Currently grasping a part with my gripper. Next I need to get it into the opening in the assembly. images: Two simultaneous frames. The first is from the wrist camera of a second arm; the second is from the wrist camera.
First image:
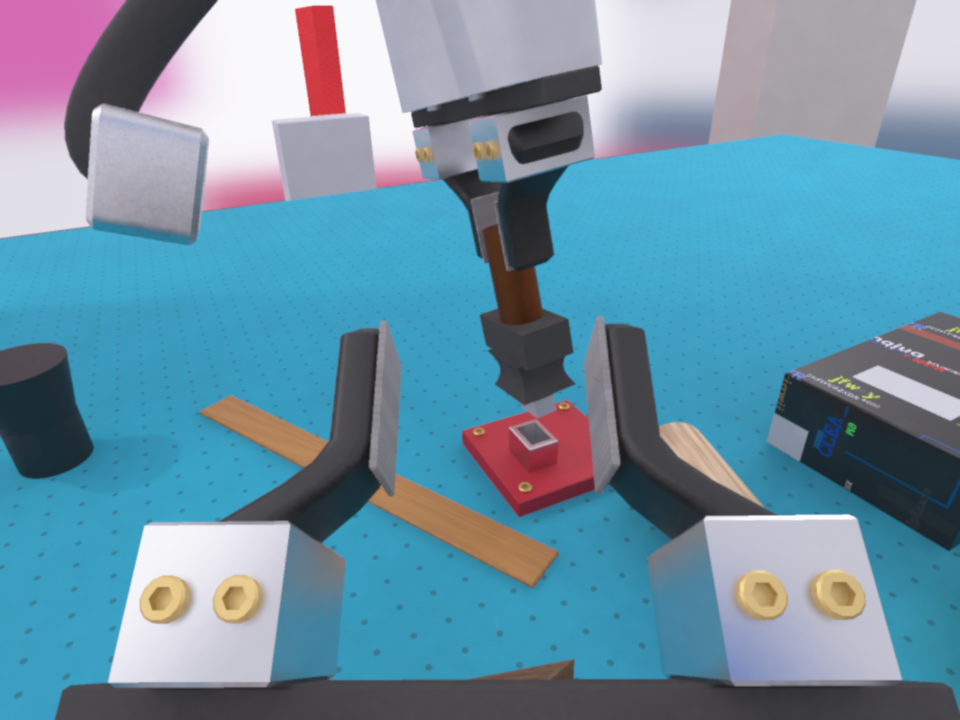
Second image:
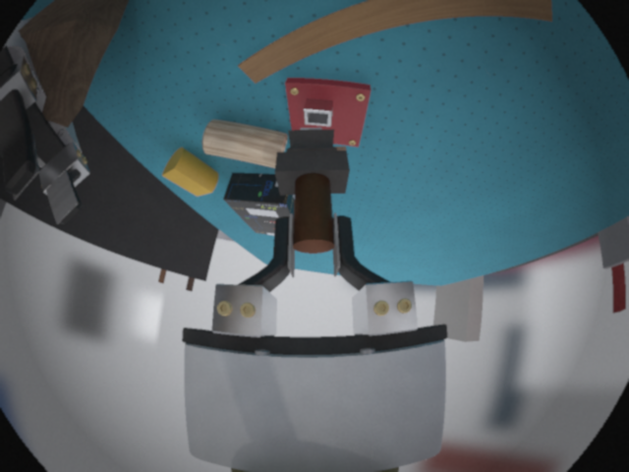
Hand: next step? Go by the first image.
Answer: Tilt the part's tail end 11° right and 5° to the near side, pivoting on its leading end. Move the part 2 mm left and 1 mm to the far side. Then slide it straight in.
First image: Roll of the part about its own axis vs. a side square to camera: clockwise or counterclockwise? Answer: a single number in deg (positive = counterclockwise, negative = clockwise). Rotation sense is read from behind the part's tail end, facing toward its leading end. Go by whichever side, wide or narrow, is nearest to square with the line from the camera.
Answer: 25
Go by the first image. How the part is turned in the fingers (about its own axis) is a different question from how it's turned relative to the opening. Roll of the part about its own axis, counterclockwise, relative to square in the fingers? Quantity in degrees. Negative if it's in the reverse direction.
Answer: 0
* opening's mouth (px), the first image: (533, 433)
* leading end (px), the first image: (538, 409)
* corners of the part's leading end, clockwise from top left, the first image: (522, 407), (540, 400), (555, 410), (537, 418)
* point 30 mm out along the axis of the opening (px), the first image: (535, 366)
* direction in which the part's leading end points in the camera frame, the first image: [0.20, 0.90, 0.39]
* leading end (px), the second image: (311, 132)
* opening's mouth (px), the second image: (317, 118)
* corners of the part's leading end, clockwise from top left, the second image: (301, 128), (321, 127), (321, 137), (301, 138)
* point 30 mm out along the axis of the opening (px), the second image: (309, 155)
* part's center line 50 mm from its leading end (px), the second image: (313, 205)
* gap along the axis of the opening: 12 mm
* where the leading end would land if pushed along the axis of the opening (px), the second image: (314, 119)
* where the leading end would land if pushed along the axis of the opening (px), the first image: (537, 435)
